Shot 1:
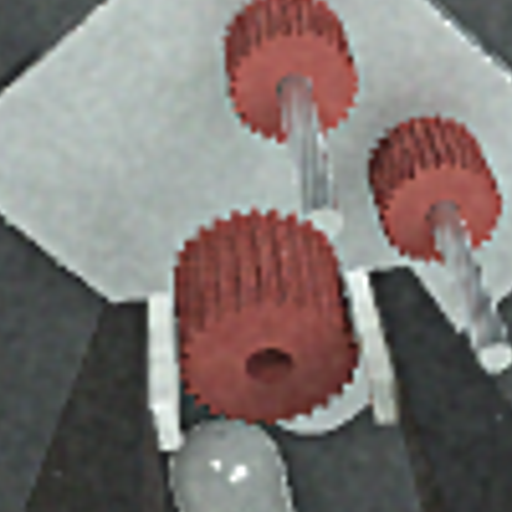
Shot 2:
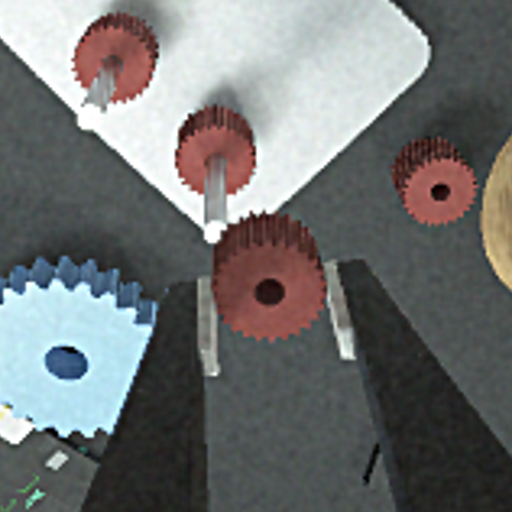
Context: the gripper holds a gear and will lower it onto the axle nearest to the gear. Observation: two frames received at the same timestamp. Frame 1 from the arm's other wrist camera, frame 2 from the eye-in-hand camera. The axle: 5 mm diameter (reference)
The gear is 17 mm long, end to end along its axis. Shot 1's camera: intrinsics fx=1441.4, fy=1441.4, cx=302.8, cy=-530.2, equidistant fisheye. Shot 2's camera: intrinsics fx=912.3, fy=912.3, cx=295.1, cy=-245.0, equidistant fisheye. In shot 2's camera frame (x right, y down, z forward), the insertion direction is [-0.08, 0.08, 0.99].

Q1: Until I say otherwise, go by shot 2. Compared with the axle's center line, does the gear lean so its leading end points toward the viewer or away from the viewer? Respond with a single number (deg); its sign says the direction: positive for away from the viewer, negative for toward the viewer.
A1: 5

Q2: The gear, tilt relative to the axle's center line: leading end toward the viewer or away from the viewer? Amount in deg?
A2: Away, 5°

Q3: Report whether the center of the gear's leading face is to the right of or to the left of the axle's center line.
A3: Right

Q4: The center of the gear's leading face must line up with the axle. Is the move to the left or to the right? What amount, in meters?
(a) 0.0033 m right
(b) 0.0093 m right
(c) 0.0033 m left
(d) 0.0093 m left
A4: d
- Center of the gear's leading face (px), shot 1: [256, 271]
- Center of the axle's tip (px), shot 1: [323, 224]
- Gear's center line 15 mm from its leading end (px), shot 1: [267, 351]
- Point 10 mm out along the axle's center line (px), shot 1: [332, 266]
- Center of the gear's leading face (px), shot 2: [265, 256]
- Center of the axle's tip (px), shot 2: [215, 232]
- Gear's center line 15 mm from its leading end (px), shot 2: [269, 287]
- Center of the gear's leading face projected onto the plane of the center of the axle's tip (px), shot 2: [262, 233]
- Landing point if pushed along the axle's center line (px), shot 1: [250, 225]

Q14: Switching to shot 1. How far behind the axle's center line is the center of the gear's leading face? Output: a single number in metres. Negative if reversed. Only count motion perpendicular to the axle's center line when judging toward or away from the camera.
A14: -0.0016

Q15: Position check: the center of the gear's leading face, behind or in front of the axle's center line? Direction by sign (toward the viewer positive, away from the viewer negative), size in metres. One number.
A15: 0.0016
